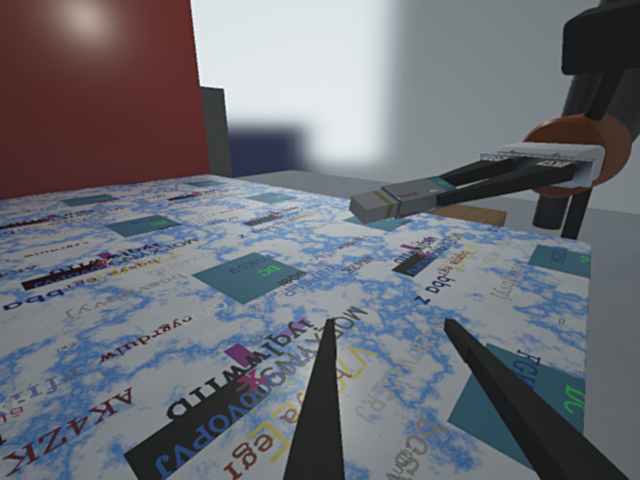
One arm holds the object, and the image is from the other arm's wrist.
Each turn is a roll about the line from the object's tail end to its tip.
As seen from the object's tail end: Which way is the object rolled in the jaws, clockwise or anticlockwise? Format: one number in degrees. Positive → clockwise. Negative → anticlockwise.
-18.2

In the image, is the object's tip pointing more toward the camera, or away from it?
Toward

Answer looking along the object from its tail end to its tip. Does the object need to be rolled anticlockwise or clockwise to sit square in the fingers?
Clockwise
